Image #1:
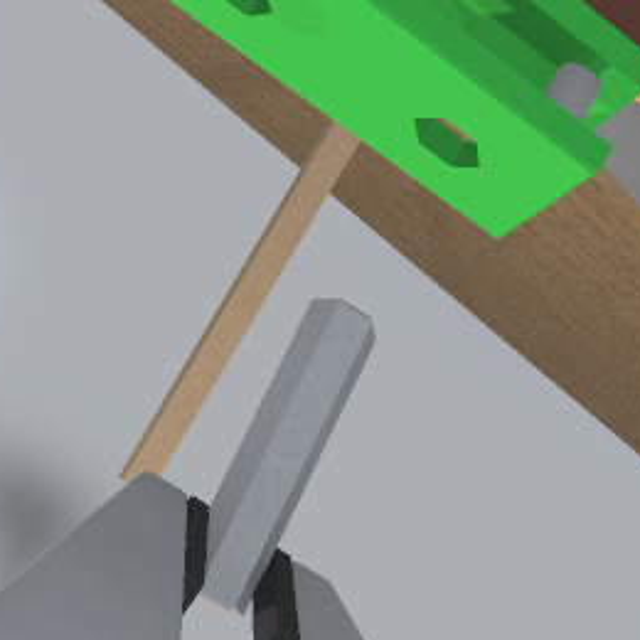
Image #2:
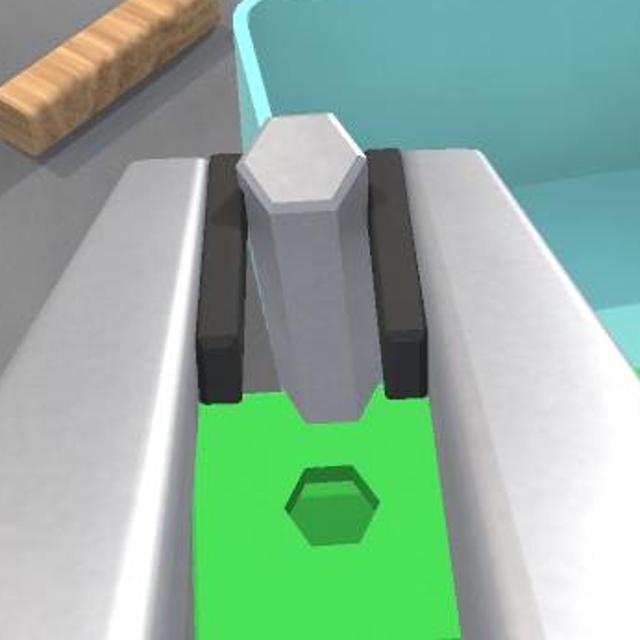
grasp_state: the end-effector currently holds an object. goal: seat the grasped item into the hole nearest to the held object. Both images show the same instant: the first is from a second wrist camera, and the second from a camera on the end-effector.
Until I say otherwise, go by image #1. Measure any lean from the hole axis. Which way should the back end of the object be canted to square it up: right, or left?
It should be canted left.
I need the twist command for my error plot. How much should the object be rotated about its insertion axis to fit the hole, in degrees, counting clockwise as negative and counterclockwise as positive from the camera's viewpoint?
3°
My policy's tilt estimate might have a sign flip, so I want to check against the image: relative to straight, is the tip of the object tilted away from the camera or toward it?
The tip is tilted away from the camera.
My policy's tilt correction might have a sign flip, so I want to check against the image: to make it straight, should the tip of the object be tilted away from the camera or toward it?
The tip should be tilted toward the camera.
